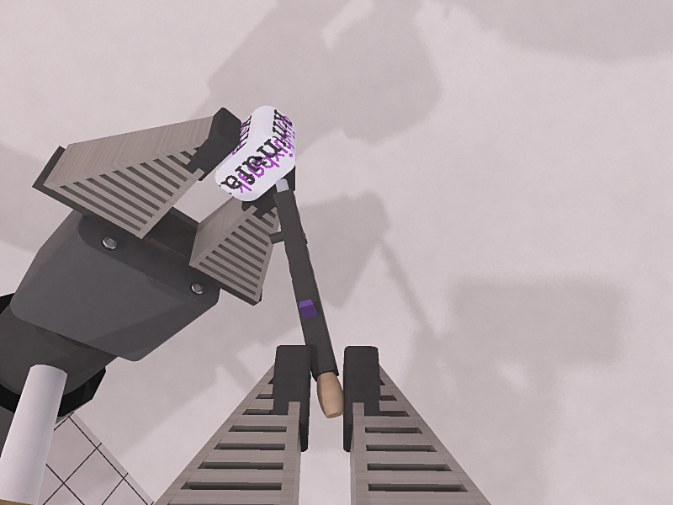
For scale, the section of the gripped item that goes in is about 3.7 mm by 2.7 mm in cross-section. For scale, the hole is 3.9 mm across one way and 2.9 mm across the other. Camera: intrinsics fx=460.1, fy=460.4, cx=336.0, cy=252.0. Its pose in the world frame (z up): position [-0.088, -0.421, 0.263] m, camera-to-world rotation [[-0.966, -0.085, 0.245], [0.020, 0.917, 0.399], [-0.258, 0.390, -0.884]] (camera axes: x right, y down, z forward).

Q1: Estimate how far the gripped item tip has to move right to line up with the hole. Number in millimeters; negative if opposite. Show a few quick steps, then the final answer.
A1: Tip at (281, 182), hole at (258, 161)
Gap along the axis ≈ 0.6 mm
Pushed straight in, it lands at (281, 181)
Its miss has a component of 24.9 px right
Scale that way ≈ 3.31 px/mm
Offset = 24.9 / 3.31 = 7.5 mm
=> -7.5
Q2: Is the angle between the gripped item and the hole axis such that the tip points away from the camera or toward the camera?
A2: toward
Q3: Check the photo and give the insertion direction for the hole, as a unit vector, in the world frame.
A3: [0.27, -0.39, -0.88]
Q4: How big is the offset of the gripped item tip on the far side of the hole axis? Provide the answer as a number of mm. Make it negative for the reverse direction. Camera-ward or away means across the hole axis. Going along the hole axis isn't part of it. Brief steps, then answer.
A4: Tip at (281, 182), hole at (258, 161)
Gap along the axis ≈ 0.6 mm
Pushed straight in, it lands at (281, 181)
Its miss has a component of 16.5 px away from the camera
Scale that way ≈ 2.64 px/mm
Offset = 16.5 / 2.64 = 6.2 mm
=> 6.2
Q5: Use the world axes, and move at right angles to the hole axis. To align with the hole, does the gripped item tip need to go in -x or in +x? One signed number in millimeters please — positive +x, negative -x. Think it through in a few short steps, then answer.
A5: Move right ≈ -7.5 mm, along [-0.92, 0.17, -0.36]
Move away from the camera ≈ -6.2 mm, along [0.29, 0.90, -0.32]
x: -7.5 × -0.92 + -6.2 × 0.29 = 5.1 mm
=> 5.1
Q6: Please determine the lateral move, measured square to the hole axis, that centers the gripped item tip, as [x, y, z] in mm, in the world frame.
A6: [5.1, -6.9, 4.7]
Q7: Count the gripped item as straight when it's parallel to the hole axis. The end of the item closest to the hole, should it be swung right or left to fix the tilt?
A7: It should be swung right.
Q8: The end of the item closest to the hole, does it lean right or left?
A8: It leans left.
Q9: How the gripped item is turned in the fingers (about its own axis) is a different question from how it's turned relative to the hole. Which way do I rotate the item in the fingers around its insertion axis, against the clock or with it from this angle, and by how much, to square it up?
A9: With the clock, 10°
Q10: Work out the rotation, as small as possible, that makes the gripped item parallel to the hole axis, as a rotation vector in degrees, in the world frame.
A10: [11, 10, -1]
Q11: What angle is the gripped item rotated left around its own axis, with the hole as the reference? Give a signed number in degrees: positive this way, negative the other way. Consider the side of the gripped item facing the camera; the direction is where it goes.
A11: -33
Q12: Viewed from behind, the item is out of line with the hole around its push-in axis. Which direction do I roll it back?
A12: Counterclockwise
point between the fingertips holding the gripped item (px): (327, 362)
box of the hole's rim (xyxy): [252, 156, 264, 166]
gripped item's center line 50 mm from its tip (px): (314, 326)
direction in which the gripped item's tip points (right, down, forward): [-0.23, -0.81, 0.53]
